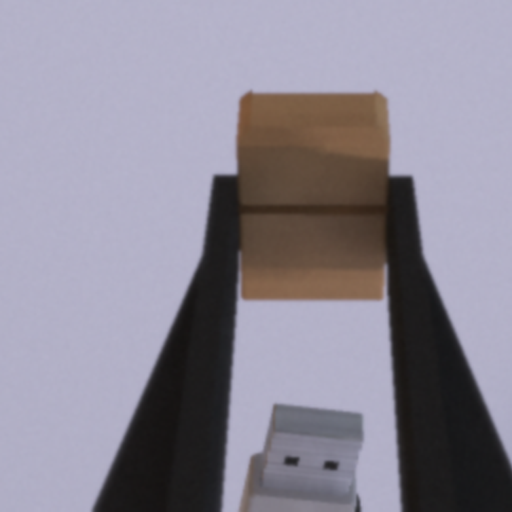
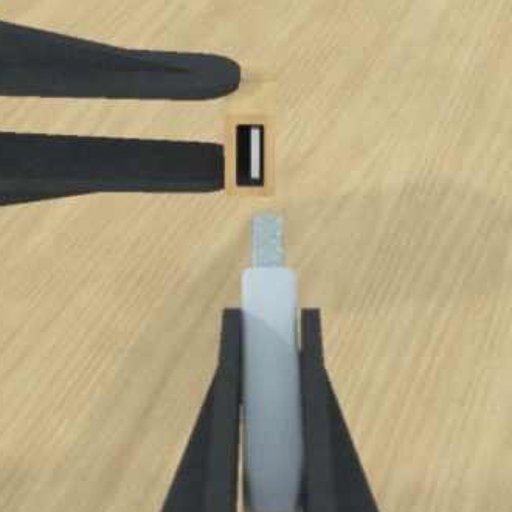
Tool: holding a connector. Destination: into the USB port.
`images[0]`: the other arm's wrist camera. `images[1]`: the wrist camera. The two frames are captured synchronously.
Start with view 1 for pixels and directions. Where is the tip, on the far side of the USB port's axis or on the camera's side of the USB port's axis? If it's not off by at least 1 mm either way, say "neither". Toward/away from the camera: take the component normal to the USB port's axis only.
far side
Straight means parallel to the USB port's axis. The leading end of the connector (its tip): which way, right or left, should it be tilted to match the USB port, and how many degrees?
Left, 9°
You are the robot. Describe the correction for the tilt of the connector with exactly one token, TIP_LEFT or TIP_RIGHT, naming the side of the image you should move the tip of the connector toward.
TIP_LEFT
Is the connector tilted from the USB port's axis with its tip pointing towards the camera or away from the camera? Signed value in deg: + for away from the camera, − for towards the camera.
-1
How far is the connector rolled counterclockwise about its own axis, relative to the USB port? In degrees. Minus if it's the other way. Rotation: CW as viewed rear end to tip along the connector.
0
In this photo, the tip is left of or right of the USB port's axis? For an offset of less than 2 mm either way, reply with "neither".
neither
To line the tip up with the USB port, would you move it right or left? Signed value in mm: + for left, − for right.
+1
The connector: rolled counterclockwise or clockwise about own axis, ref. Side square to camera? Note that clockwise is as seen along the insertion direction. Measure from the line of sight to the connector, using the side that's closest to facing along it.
clockwise
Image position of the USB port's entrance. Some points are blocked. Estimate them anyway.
(312, 273)
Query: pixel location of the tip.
(318, 421)
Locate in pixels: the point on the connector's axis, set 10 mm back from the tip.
(306, 469)
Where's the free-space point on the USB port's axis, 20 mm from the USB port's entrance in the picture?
(312, 390)
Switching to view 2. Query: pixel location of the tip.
(267, 245)
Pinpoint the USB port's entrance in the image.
(250, 156)
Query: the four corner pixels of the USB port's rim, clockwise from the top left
(235, 124), (264, 124), (264, 187), (236, 187)
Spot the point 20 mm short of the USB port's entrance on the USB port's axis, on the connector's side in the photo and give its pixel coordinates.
(247, 216)
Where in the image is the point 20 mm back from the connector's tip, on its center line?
(269, 345)
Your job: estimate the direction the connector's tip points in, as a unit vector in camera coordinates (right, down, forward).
[-0.05, -0.59, 0.80]
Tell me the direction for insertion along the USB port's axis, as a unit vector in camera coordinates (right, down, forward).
[-0.03, -0.45, 0.89]
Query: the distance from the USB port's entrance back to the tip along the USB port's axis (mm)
29
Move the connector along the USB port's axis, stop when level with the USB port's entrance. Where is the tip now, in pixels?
(268, 151)
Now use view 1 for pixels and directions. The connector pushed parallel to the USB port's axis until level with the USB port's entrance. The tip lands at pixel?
(320, 253)
